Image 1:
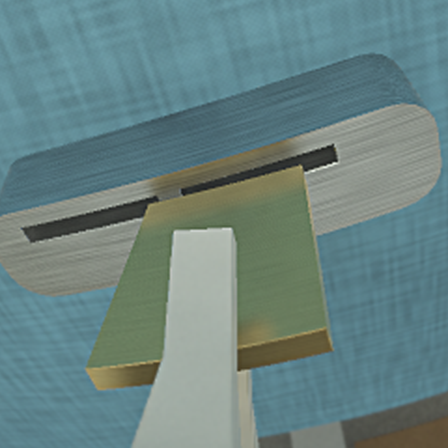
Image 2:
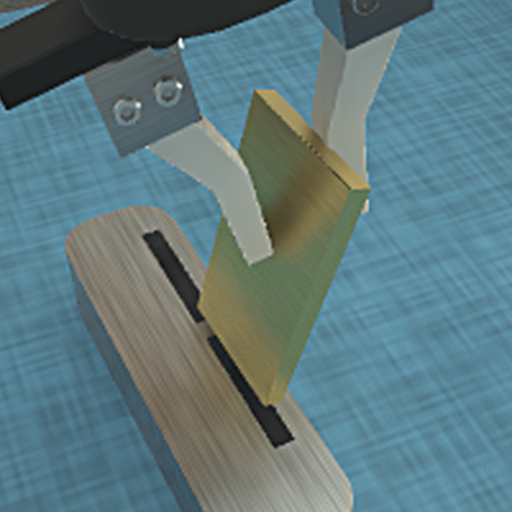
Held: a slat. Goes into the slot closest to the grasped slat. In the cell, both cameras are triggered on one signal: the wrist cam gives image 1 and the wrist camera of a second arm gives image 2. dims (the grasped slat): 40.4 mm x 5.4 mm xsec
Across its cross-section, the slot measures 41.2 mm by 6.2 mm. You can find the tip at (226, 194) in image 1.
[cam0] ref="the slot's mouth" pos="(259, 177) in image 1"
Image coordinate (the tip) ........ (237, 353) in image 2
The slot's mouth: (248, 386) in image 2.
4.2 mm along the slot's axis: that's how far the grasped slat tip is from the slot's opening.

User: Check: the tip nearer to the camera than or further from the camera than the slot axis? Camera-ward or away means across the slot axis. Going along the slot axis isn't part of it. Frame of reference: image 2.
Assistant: Further
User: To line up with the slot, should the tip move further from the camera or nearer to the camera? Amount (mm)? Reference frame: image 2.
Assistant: Nearer, 8 mm
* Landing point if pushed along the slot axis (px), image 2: (236, 362)
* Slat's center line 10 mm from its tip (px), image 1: (224, 213)
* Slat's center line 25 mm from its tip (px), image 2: (262, 278)
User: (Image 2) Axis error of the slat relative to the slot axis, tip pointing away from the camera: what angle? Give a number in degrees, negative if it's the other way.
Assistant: -10
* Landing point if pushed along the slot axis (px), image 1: (225, 184)
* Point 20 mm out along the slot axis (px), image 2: (251, 338)
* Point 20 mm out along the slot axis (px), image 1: (269, 231)
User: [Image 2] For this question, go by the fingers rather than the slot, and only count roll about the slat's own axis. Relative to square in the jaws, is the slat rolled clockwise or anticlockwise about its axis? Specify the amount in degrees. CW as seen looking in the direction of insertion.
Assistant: Anticlockwise, 11 degrees
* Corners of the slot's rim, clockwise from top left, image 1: (179, 189), (333, 144), (338, 162), (187, 206)
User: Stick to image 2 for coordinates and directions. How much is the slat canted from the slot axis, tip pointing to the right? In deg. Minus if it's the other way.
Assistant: -12
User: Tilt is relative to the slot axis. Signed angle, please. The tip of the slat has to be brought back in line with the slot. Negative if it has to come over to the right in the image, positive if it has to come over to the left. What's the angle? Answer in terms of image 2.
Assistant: -12°
